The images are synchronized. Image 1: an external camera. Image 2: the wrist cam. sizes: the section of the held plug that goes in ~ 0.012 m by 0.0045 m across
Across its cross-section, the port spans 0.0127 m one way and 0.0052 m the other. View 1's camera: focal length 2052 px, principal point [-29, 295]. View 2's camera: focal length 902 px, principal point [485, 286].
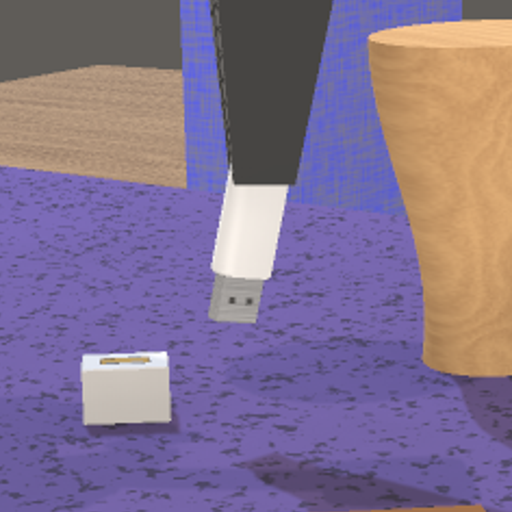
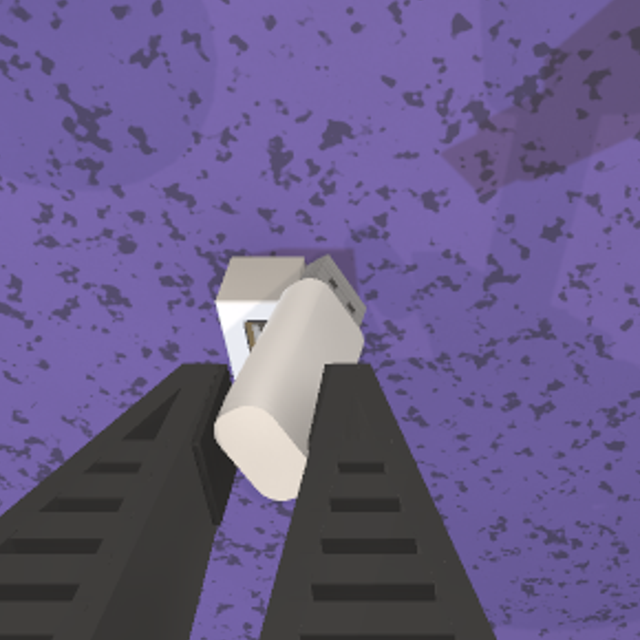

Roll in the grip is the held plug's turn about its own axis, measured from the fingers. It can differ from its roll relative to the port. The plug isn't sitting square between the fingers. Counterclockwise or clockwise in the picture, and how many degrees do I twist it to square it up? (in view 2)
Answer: Clockwise, 30°
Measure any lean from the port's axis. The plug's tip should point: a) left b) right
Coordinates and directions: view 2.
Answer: a
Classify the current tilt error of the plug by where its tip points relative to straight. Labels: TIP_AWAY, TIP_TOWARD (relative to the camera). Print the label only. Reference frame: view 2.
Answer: TIP_AWAY
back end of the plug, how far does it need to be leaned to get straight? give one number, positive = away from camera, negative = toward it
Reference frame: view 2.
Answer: +11°
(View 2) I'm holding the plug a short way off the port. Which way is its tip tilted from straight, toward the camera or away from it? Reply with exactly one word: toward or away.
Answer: away
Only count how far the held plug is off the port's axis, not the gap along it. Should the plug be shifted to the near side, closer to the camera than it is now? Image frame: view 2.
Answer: No
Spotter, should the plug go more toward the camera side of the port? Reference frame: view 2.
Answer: No
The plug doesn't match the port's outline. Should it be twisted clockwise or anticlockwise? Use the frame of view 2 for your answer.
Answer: clockwise
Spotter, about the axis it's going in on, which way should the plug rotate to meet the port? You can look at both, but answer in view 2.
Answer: Clockwise
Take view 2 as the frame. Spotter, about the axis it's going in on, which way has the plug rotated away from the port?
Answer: Counterclockwise
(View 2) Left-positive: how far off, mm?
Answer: -10.8 mm
